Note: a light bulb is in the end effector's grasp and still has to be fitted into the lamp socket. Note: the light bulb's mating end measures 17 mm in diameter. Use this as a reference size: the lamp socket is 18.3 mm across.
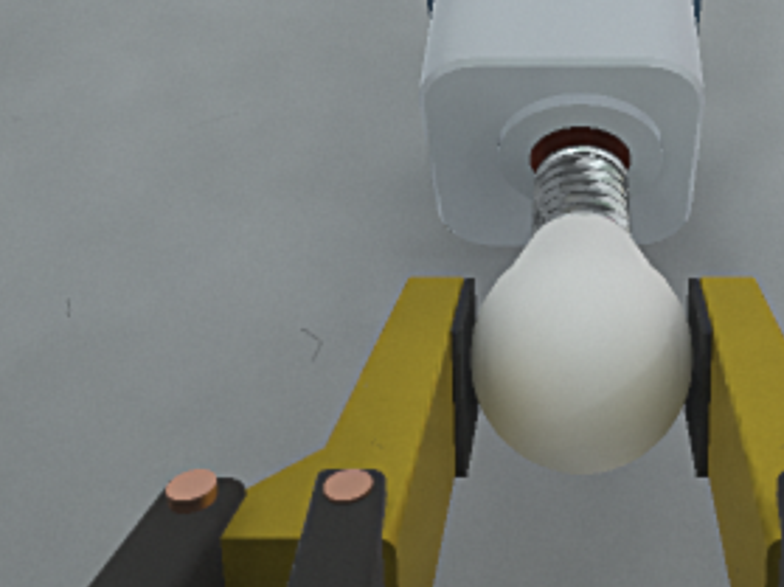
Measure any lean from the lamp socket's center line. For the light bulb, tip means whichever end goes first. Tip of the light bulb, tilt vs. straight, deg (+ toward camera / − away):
-8.8°
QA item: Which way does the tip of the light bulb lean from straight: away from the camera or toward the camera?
The tip leans 8.8° away from the camera.
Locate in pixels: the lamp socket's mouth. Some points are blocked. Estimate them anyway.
[580, 159]
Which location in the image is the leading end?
[581, 179]
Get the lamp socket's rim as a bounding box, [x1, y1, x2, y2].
[529, 126, 630, 190]
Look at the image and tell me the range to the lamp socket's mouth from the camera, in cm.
17.4 cm
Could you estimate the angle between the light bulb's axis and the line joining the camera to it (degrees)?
43.3
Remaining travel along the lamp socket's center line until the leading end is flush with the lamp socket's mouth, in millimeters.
4.2 mm
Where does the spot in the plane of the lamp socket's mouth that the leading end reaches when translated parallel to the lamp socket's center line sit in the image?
[581, 160]
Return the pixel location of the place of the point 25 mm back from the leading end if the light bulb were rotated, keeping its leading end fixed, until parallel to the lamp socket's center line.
[581, 304]
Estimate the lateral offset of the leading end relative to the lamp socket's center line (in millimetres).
0.3
